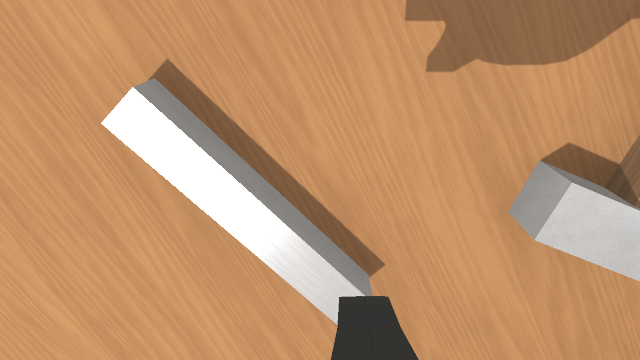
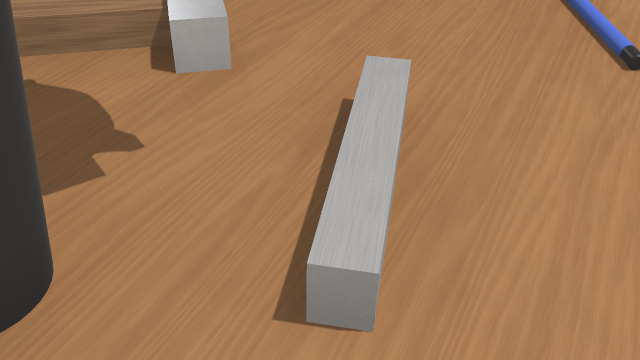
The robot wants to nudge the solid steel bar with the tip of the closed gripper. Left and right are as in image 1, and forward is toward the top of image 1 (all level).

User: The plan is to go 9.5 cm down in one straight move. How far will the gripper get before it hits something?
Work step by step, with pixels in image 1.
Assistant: Path of the gripper's tip: (362, 304) to (342, 171)
Height above the table: 12.5 cm to 3.0 cm
Nothing is in the way.
Answer: All the way
